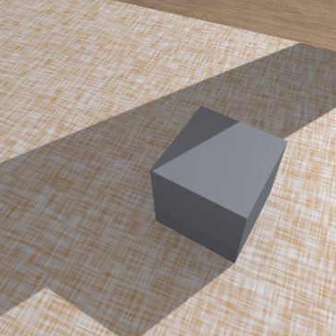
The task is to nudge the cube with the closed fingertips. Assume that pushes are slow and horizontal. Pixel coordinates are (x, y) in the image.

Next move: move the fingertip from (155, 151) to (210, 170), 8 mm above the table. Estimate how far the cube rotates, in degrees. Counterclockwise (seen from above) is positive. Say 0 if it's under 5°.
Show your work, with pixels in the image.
In the image, it goes mostly right.
The center of mass is at (217, 183). Projected to the push's height, it's at (215, 199).
The push's line passes above the center of mass.
Pushing right, above the center of mass, turns it clockwise.
Answer: -37
